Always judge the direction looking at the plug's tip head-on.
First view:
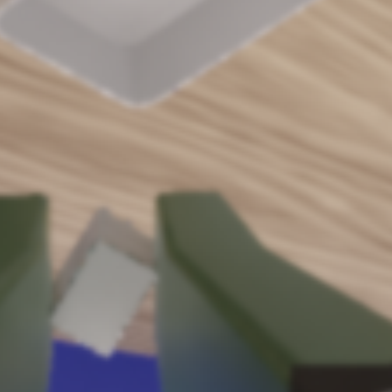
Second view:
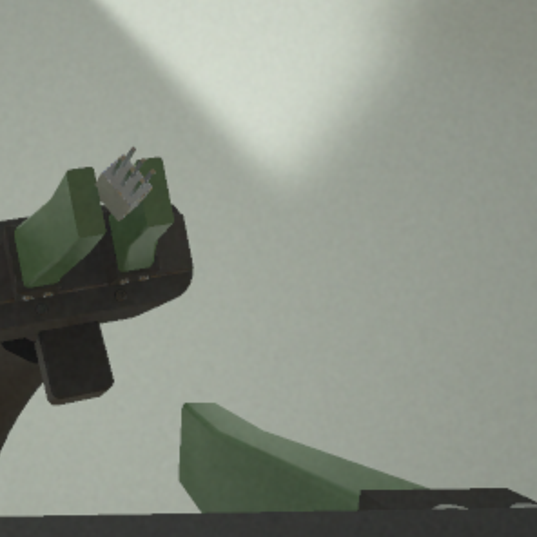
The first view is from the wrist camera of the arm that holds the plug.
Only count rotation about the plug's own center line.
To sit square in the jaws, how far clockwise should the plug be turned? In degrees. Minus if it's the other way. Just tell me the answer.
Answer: +31
